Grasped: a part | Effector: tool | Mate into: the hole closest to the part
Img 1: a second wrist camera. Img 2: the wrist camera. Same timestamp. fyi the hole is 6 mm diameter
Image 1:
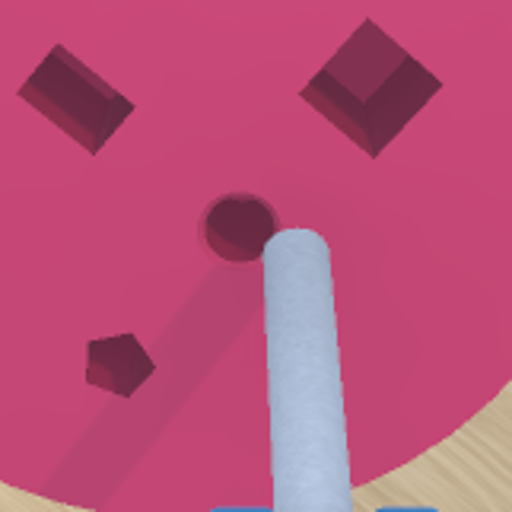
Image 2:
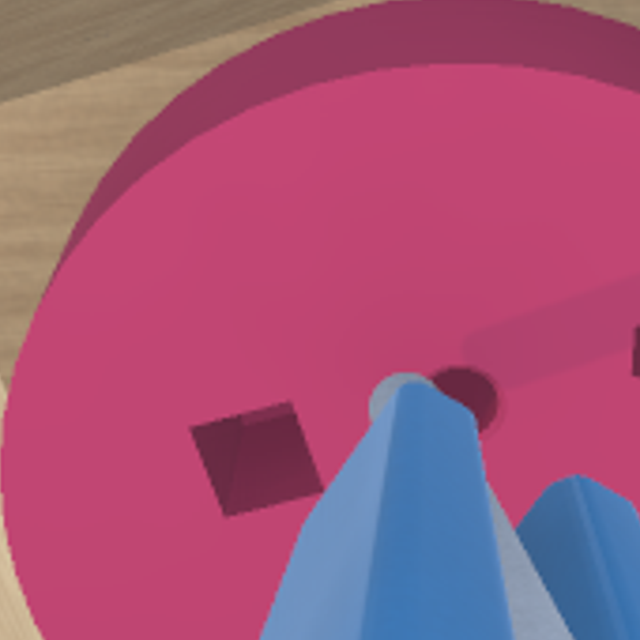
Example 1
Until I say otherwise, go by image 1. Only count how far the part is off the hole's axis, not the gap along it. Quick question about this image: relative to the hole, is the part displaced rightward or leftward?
It's displaced rightward.
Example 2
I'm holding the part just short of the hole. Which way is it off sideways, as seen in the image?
Right.
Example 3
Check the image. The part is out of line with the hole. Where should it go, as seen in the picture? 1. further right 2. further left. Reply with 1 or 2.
2
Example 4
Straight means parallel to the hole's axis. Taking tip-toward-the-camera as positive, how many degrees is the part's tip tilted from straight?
16 degrees
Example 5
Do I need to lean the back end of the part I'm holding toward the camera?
Yes.
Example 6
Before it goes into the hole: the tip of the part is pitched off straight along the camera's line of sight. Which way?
Toward the lens
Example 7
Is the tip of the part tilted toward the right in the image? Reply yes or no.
no
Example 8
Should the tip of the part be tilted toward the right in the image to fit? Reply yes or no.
yes
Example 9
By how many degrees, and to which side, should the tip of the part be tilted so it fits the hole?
2° to the right
